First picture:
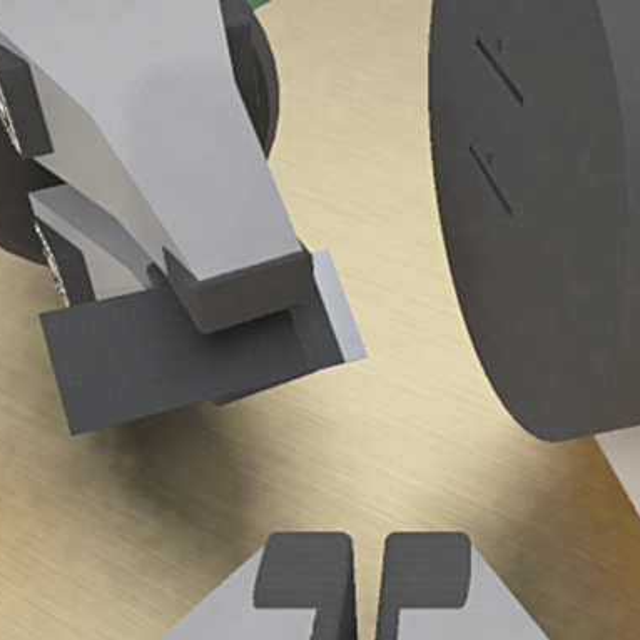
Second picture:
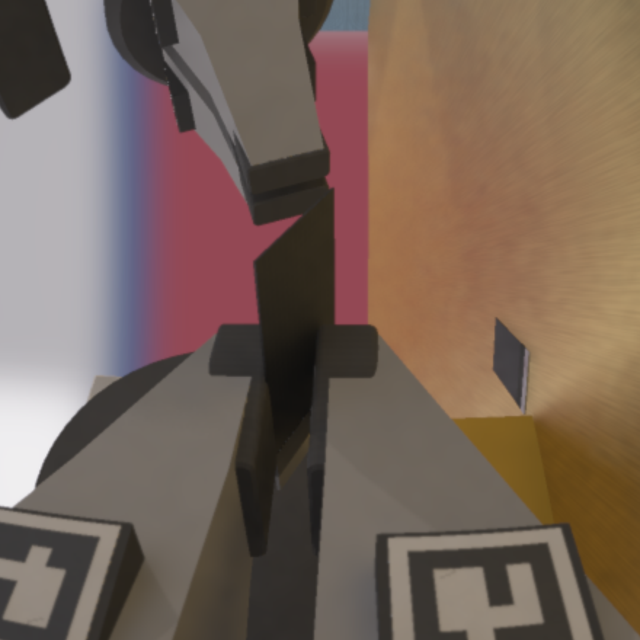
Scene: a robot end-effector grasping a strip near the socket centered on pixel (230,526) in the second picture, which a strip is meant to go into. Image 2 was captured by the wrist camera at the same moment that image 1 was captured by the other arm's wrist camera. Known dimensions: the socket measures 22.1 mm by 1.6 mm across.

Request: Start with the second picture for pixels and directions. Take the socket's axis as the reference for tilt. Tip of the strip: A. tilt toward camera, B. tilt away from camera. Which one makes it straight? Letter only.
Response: B

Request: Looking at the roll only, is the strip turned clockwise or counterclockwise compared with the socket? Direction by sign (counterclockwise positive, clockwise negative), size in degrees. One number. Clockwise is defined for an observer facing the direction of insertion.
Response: -26

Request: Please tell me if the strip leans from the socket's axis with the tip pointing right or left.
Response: Left

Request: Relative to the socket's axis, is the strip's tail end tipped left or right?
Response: Right

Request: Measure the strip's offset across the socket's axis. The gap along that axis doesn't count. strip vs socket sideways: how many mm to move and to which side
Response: 18 mm, left

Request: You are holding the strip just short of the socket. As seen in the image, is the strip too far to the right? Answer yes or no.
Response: Yes

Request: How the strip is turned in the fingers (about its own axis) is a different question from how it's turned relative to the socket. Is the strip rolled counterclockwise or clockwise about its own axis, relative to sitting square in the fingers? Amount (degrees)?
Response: Clockwise, 26 deg
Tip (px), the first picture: [347, 302]
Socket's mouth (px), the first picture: [488, 179]
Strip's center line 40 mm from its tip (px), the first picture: [106, 361]
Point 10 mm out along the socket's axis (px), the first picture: [430, 186]
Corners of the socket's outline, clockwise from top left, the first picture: [467, 142], [510, 210], [510, 219], [467, 150]
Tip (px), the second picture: [308, 448]
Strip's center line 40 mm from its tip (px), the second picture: [299, 269]
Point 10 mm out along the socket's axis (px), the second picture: [222, 505]
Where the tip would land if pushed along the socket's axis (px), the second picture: [313, 509]
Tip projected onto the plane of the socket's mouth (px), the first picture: [489, 279]

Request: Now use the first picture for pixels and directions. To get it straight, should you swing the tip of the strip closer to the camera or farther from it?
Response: closer
